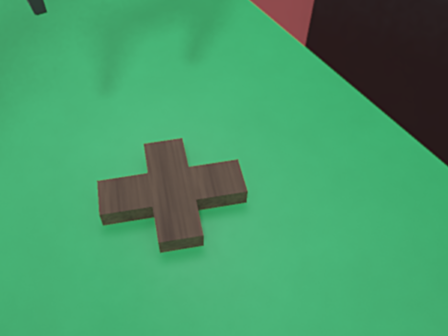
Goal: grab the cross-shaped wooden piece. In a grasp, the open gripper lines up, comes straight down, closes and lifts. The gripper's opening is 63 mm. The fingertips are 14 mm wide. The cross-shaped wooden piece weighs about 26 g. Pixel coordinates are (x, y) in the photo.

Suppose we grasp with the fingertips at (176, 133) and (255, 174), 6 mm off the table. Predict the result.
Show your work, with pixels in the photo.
Way in: clear.
The fingers overlap it by 6 mm from their tips.
They only catch its edge, so the first finger pushes it aside.
Answer: A finger catches its edge, and pushes it aside.
